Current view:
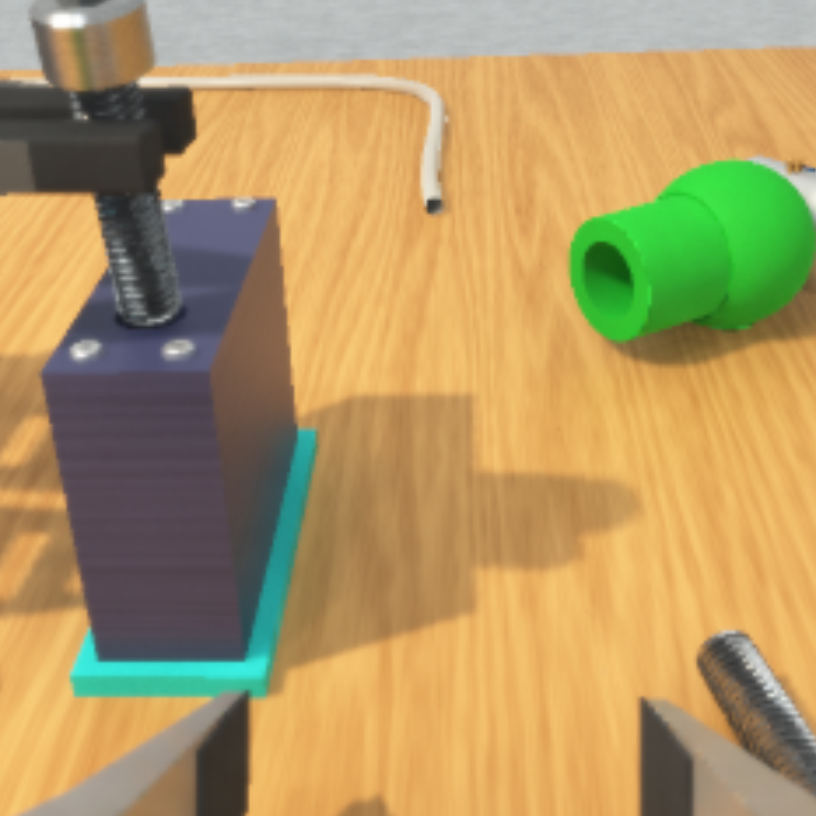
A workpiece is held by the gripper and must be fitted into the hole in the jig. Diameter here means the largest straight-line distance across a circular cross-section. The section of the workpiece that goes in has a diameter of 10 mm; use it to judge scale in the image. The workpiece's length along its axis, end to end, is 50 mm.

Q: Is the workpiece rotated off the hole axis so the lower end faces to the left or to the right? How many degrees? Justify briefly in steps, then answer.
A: Lower end at x=150, y=309
30 mm back along its center line: x=114, y=135
If it were straight, that would be at x=123, y=122
The difference has a component of 10.7 px to the left
At about 7.02 px/mm, that's 10.7 / 7.02 = 1.5 mm
Its rear end leans asin(1.5 / 30) = 3° that way, so its lower end points to the right
Answer: right, 3 degrees
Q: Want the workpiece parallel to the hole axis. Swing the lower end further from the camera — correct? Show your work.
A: If it were straight, the workpiece would be seen about 66° from end-on
It's seen about 58° from end-on
Its rear end leans 66 - 58 = 8° nearer to the camera, so its lower end points further from the camera
Answer: no
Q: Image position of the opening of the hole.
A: x=150, y=314
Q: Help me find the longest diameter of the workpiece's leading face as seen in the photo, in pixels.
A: 61 px
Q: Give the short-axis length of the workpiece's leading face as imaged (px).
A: 33 px
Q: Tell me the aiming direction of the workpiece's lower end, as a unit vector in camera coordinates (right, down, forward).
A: [0.06, 0.79, 0.62]
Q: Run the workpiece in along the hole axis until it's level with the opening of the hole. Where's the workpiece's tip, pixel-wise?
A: x=151, y=314
